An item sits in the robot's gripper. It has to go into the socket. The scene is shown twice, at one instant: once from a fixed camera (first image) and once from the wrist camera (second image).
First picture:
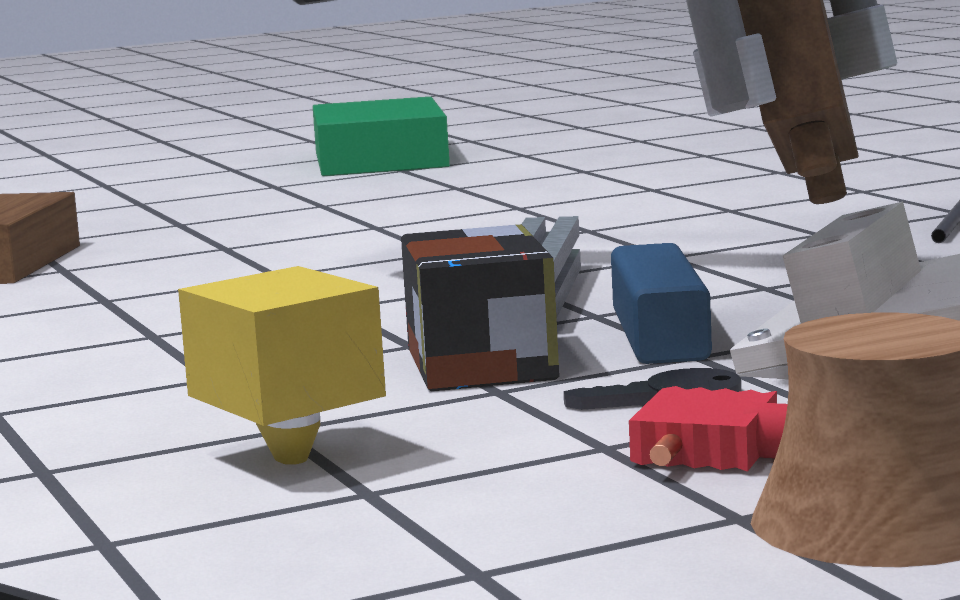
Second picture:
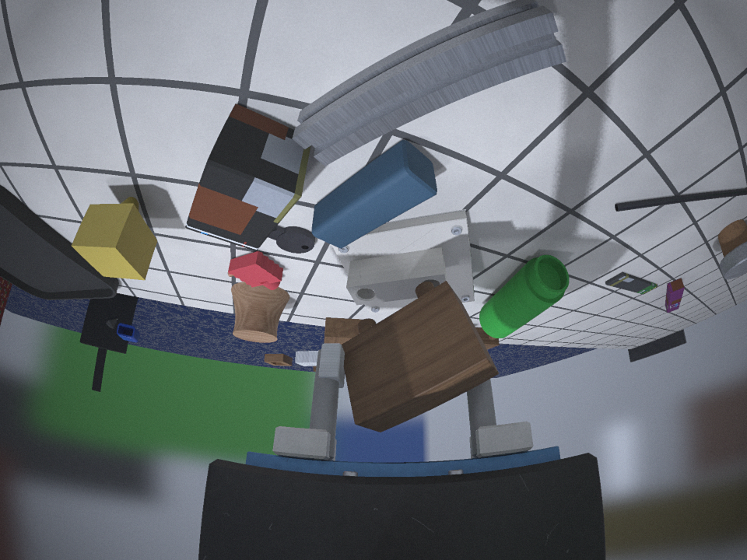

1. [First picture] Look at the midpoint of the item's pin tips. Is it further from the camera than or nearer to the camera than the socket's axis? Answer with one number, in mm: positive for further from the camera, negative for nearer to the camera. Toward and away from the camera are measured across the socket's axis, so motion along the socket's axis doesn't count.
0.0
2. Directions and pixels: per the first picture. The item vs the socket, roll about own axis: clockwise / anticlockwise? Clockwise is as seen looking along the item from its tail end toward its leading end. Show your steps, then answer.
Across its leading end, its midline runs from (805, 190) to (842, 181)
Matched to the socket, that would run from (806, 191) to (840, 180)
So it's rolled about 17° anticlockwise
=> anticlockwise
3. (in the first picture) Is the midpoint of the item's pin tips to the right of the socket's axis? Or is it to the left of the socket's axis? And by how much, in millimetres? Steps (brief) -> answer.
Leading end at (823, 186), socket at (844, 227)
Gap along the axis ≈ 10.5 mm
Pushed straight in, it lands at (835, 230)
Its miss has a component of 10.0 px to the left
Scale that way ≈ 4.44 px/mm
Offset = 10.0 / 4.44 = 2.3 mm
=> left, 2.3 mm
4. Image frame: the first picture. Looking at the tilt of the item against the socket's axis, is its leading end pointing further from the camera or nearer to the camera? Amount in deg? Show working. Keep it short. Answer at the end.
If it were straight, the item would be seen about 84° from end-on
It's seen about 102° from end-on
Its tail end leans 102 - 84 = 18° further from the camera, so its leading end points nearer to the camera
=> nearer, 18 degrees
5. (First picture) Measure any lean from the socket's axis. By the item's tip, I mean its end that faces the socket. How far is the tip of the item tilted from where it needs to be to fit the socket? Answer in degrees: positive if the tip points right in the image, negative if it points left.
-2°
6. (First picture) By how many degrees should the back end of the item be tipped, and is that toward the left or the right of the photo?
2°, toward the left.
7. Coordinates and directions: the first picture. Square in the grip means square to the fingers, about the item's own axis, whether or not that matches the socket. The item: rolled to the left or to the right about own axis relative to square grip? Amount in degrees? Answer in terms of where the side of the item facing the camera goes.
right, 29 degrees
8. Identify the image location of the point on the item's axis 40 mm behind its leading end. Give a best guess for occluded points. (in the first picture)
(786, 21)
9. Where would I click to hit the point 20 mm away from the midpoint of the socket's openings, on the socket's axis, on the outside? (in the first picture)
(822, 143)
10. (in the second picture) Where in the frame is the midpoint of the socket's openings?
(397, 290)
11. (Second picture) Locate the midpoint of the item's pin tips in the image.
(394, 306)
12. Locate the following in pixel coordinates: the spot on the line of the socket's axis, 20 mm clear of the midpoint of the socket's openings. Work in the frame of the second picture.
(396, 326)
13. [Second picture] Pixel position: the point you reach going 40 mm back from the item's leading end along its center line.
(420, 380)
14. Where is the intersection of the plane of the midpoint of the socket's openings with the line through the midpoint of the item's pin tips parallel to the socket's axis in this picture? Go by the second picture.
(395, 288)
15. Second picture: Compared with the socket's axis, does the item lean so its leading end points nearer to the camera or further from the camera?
further
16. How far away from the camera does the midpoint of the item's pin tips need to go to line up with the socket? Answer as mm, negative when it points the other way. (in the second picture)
+1.9
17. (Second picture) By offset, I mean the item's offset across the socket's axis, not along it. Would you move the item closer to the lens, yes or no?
No
